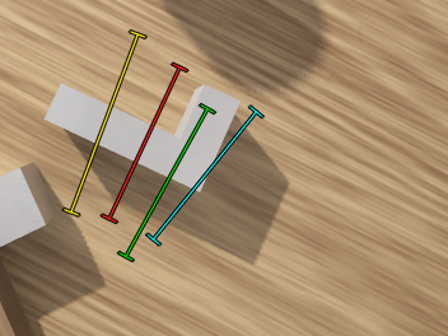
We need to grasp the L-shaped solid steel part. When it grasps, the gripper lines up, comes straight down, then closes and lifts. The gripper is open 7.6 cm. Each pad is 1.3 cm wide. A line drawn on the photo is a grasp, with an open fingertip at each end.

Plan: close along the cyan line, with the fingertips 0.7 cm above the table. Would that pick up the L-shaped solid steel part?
No.
